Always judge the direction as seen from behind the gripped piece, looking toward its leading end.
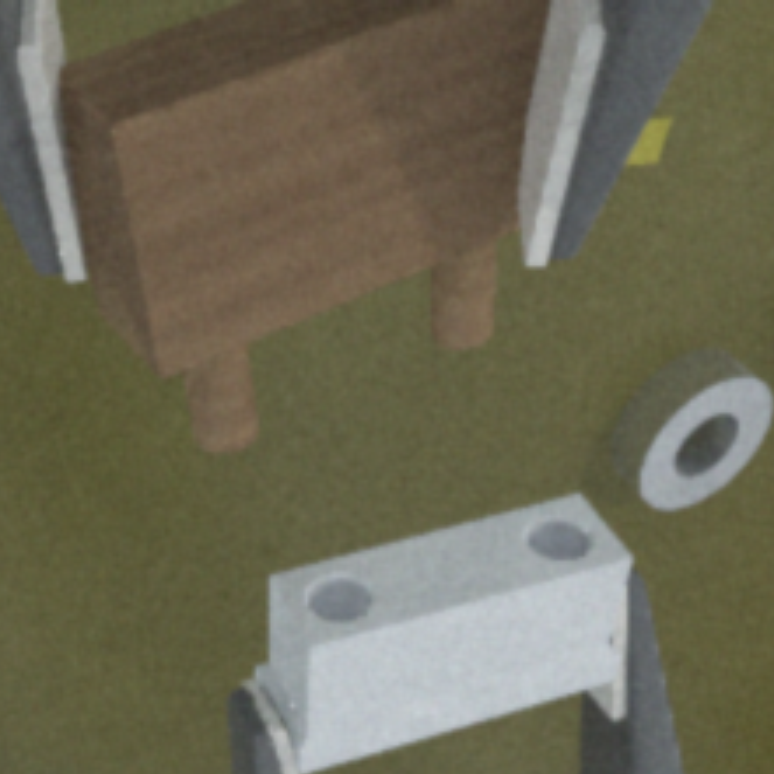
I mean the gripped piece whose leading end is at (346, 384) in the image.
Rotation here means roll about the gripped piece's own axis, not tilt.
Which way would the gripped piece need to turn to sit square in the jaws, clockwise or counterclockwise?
clockwise
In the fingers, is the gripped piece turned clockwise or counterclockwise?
counterclockwise
